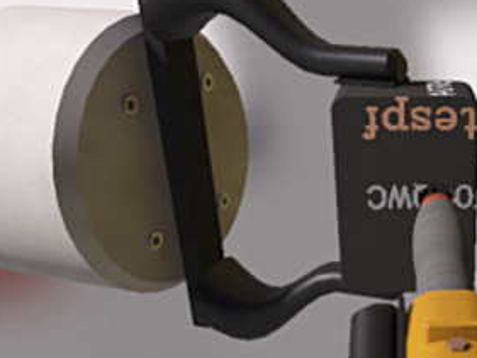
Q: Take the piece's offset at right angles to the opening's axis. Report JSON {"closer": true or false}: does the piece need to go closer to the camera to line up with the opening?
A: {"closer": false}
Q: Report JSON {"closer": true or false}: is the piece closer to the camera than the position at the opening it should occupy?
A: {"closer": true}
